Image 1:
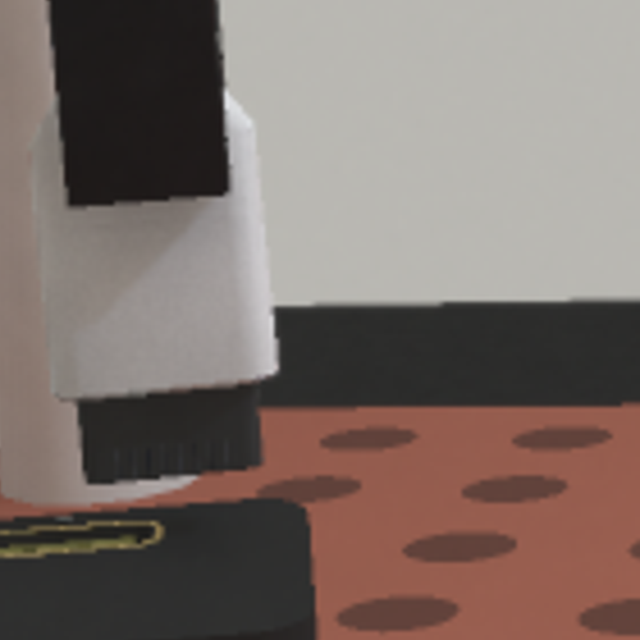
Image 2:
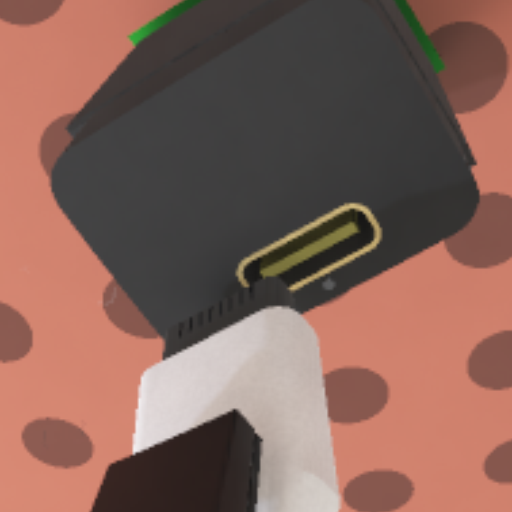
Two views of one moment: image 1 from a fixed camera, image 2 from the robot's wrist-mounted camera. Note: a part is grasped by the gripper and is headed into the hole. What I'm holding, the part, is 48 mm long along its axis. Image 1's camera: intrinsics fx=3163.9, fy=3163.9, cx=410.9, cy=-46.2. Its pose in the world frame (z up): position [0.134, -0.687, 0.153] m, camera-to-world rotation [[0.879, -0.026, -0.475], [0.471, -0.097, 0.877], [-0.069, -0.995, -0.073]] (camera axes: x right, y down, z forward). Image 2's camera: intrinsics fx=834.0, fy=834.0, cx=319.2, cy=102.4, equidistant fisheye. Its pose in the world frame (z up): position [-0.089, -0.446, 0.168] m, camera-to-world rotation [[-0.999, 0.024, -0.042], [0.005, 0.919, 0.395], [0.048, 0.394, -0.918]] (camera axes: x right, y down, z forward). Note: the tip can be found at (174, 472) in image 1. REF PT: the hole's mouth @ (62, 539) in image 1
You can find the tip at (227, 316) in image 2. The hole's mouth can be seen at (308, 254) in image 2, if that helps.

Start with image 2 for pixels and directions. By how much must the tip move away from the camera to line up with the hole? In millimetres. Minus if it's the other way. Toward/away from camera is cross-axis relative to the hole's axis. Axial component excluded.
-8.8
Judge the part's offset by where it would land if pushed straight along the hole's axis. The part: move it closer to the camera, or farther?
Closer
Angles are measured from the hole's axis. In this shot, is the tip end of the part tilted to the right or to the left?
It's tilted to the left.
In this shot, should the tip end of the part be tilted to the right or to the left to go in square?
It should be tilted to the right.
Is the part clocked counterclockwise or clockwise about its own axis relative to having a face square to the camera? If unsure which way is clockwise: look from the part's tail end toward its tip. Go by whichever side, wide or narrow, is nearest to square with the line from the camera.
counterclockwise
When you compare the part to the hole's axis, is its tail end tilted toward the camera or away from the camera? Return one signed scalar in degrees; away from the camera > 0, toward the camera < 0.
5
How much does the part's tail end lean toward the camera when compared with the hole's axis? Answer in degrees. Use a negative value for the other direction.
-5
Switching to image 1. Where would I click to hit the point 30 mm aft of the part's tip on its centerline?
(150, 231)
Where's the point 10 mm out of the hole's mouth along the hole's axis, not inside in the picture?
(55, 462)
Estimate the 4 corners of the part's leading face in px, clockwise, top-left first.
(86, 476), (264, 457), (264, 468), (83, 487)
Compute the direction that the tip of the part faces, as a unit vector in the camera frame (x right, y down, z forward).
[0.10, 0.99, 0.04]
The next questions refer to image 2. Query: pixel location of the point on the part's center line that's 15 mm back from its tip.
(227, 380)
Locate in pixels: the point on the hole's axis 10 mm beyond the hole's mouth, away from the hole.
(307, 285)
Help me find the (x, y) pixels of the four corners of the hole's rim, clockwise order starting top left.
(236, 268), (358, 203), (381, 238), (261, 301)
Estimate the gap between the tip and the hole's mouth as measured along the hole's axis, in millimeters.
7.7 mm
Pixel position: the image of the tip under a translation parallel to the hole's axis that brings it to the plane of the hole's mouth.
(232, 291)
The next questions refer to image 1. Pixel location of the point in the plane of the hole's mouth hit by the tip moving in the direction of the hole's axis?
(179, 531)
